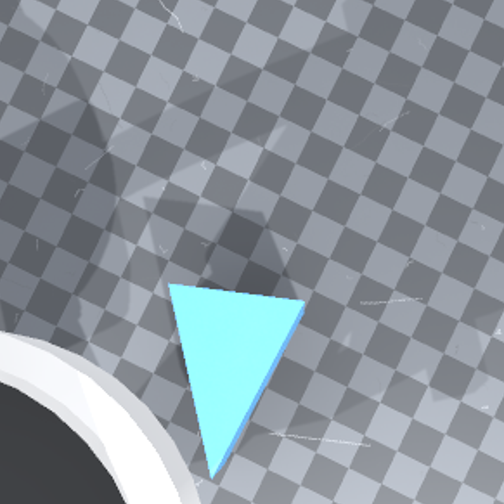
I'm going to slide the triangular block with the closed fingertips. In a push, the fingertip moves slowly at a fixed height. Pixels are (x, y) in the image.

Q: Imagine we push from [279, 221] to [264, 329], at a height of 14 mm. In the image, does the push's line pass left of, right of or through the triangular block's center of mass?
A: Right of it

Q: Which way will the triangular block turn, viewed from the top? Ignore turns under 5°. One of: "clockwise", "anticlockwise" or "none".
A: clockwise
